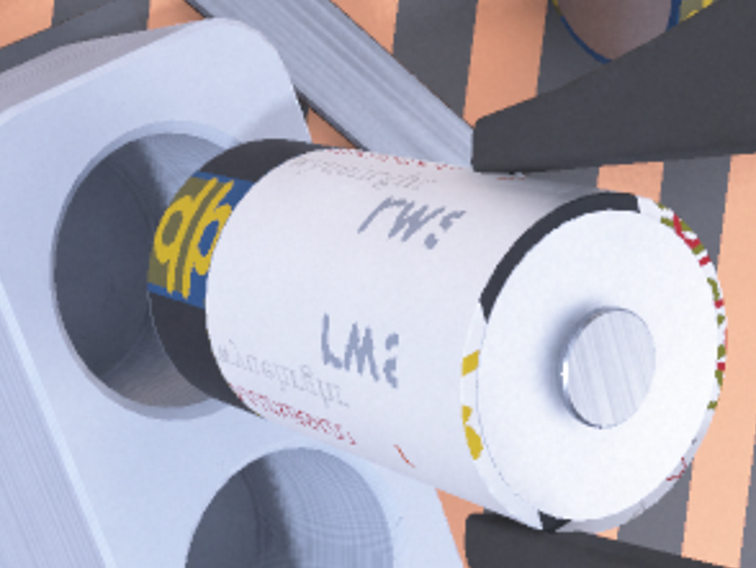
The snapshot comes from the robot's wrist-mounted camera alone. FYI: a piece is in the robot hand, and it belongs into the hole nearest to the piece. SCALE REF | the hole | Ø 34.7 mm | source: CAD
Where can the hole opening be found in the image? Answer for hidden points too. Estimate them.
[181, 270]
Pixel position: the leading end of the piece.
[266, 273]
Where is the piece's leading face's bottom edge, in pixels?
[254, 406]
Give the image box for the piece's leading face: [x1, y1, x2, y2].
[146, 138, 377, 405]
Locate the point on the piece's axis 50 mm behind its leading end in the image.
[528, 345]
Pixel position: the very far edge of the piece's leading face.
[376, 276]
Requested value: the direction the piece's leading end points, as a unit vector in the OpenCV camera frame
[-0.53, -0.13, 0.84]
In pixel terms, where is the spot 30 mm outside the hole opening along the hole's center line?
[328, 272]
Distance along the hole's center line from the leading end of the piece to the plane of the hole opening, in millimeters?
11.7 mm
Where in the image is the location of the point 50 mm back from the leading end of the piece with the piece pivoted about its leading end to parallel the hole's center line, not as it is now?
[558, 278]
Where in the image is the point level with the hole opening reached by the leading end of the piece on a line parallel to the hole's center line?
[212, 272]
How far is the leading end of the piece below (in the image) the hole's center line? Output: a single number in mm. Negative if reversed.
+0.2
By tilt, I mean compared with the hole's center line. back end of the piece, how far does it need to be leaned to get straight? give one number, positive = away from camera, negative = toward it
+4°
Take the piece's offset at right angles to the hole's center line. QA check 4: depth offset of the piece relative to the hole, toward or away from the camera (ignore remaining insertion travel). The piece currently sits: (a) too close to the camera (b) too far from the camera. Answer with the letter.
b
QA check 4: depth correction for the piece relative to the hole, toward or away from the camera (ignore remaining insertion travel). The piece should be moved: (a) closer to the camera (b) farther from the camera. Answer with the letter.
a
